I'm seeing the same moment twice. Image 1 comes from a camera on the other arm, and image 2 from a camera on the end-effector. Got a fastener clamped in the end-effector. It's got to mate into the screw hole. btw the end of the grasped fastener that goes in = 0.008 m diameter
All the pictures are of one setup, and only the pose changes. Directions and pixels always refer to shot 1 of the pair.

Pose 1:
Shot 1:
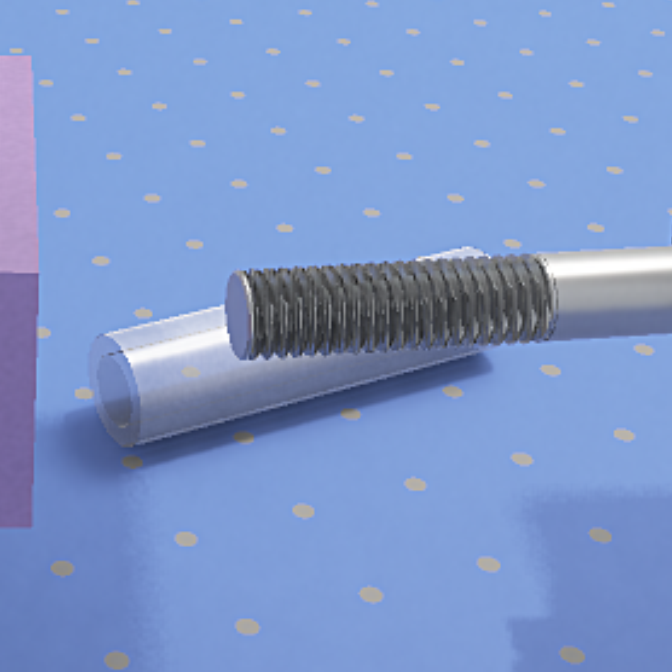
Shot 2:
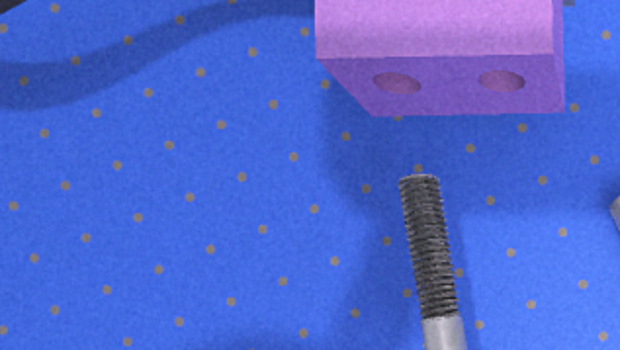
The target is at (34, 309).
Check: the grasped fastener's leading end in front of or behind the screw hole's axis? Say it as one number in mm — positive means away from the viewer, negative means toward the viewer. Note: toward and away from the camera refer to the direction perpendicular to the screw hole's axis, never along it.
3.7
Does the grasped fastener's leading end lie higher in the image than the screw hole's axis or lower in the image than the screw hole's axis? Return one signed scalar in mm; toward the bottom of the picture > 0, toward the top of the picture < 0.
0.3
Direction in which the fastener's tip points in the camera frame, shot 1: [-0.99, 0.05, -0.14]
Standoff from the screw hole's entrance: 17.3 mm

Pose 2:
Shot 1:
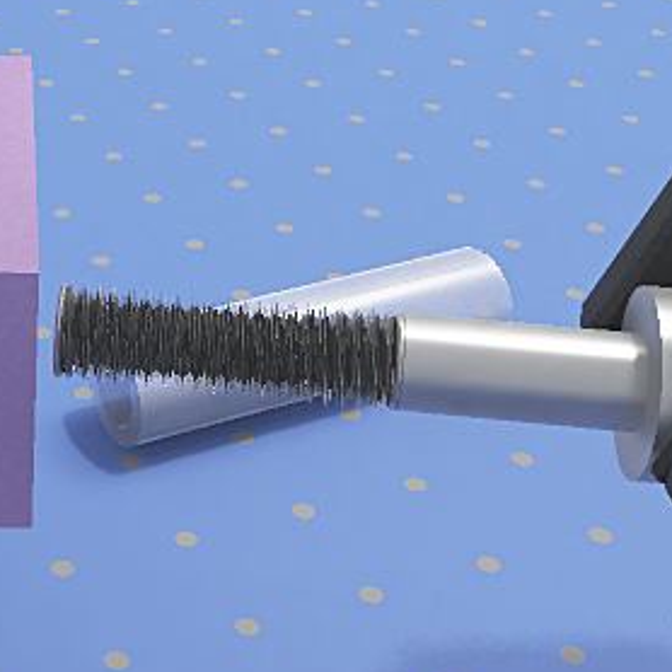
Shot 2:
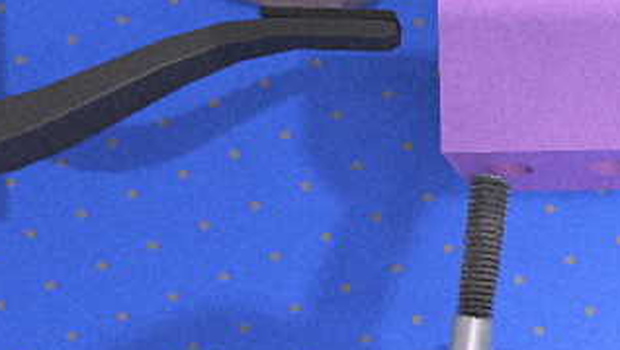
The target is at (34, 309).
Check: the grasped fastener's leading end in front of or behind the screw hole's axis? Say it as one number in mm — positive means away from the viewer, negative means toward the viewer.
-3.1
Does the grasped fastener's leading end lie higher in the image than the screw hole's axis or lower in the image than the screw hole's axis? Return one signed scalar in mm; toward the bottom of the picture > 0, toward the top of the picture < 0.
1.7
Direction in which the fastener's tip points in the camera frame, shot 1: [-0.99, -0.08, 0.11]
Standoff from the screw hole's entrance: 1.9 mm

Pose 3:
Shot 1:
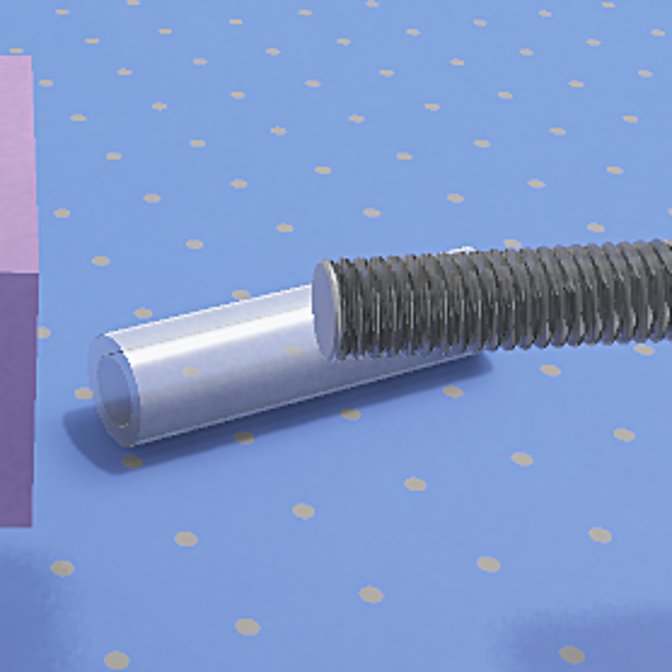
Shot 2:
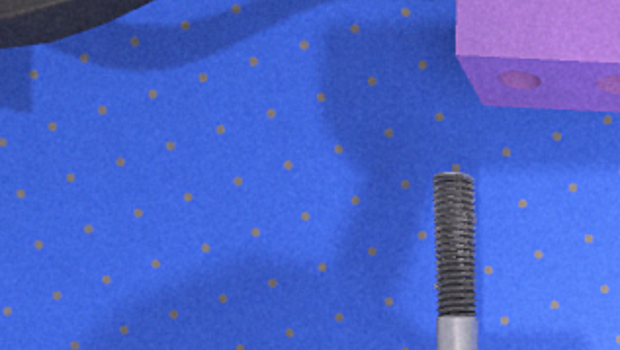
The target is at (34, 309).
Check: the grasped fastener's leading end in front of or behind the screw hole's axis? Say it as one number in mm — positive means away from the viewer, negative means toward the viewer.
-12.7
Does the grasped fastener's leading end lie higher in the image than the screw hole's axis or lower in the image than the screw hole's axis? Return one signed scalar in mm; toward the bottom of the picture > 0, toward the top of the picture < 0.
-0.2
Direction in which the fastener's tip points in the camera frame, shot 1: [-1.00, 0.05, -0.06]
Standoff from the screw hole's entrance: 21.5 mm

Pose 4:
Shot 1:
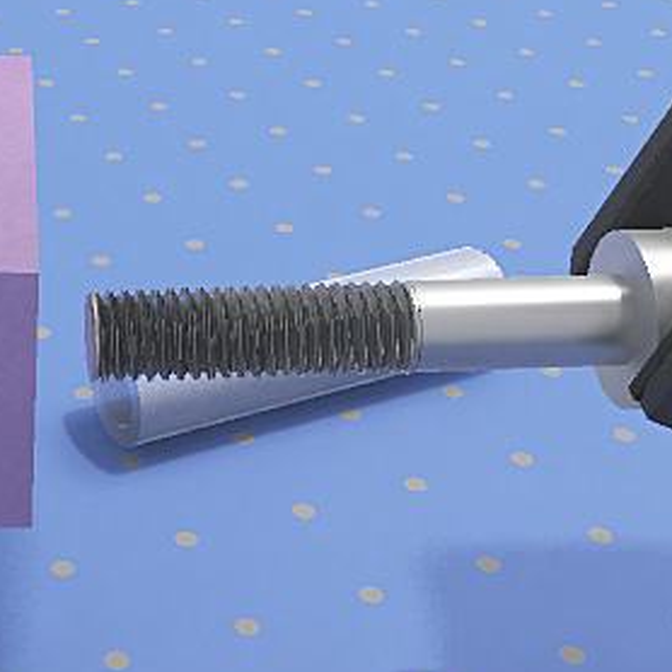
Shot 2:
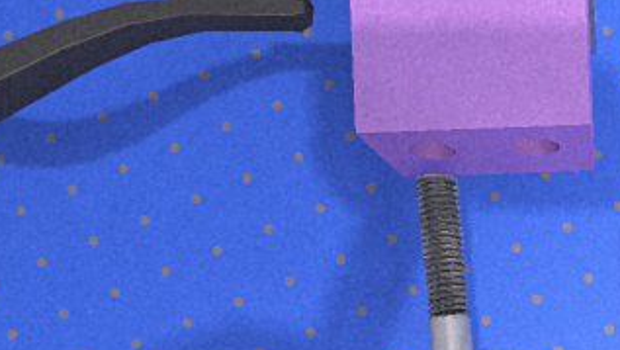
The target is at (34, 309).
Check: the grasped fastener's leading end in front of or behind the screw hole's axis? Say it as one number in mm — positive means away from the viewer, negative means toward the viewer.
1.3
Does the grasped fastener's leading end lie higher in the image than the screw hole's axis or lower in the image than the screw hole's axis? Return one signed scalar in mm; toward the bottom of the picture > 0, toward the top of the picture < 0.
2.2
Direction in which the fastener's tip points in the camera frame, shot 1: [-1.00, 0.03, -0.06]
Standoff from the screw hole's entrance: 4.6 mm
